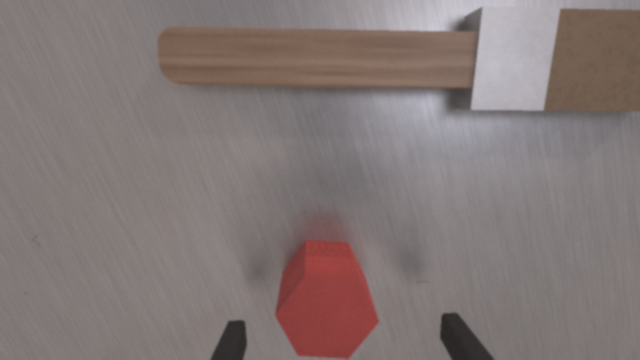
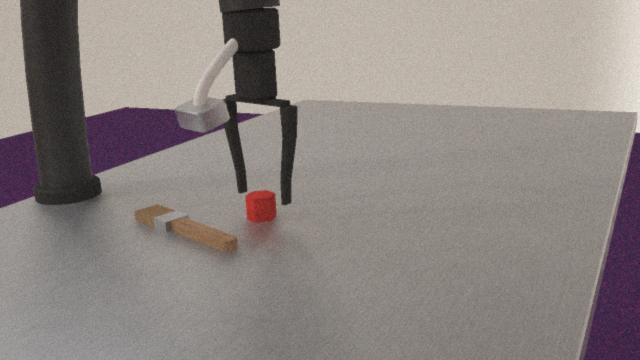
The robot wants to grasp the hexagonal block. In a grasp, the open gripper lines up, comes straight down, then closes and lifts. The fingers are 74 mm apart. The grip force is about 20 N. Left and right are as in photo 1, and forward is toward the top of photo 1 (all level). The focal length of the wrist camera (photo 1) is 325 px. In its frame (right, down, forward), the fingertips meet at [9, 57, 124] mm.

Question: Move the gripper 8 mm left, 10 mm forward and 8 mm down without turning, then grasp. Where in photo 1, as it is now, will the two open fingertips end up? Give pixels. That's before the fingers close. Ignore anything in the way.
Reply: [228, 298] and [415, 292]

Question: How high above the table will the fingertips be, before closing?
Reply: 13 mm

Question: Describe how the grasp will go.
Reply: It's held firmly, and lifts cleanly.
